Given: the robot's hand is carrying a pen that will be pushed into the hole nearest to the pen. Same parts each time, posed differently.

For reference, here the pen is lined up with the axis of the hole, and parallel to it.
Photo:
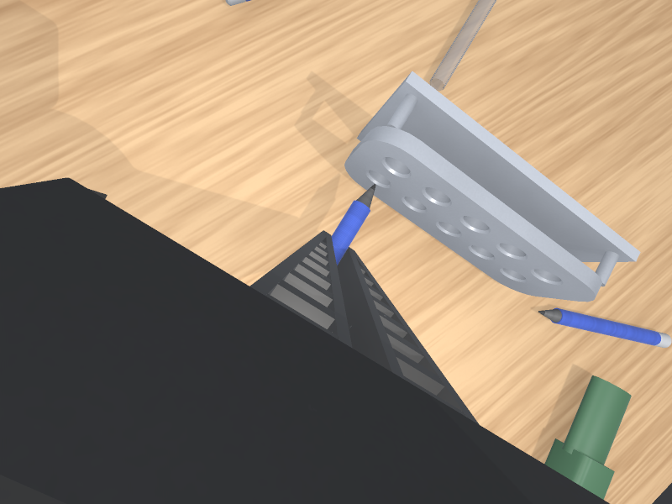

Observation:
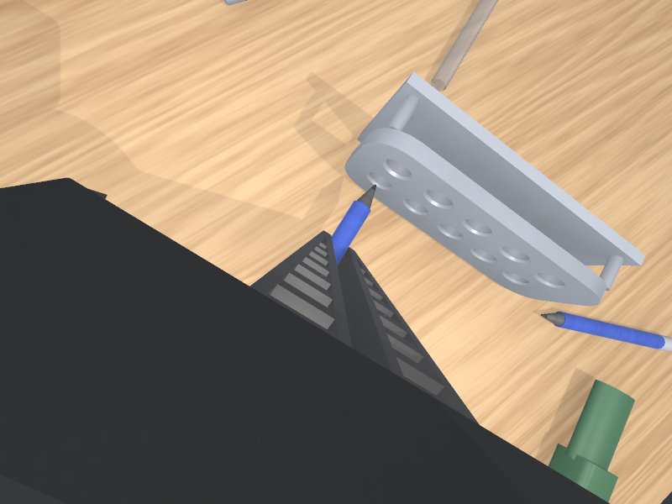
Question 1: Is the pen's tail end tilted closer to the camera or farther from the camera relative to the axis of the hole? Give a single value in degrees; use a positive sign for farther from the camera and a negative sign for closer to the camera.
0
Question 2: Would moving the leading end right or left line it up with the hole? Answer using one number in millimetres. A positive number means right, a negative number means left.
0.4
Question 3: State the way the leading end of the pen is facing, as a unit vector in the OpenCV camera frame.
[0.53, -0.84, 0.14]

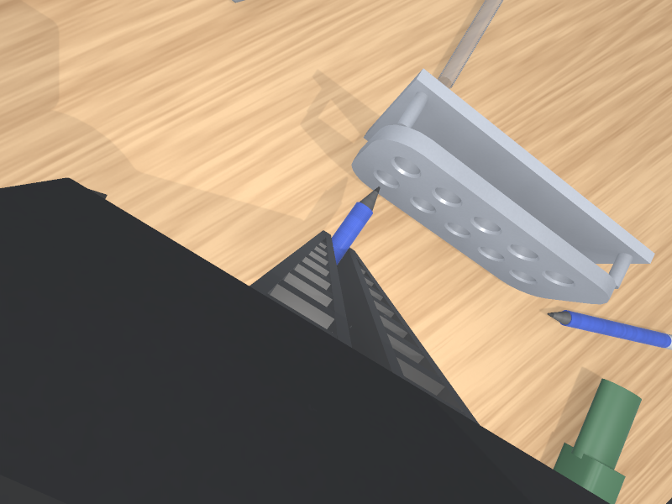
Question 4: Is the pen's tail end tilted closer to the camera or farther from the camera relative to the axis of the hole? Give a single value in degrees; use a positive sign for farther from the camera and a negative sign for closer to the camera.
1
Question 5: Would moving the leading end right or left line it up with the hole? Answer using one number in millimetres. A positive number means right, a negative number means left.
0.8
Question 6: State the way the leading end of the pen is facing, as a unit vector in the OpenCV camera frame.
[0.57, -0.81, 0.13]
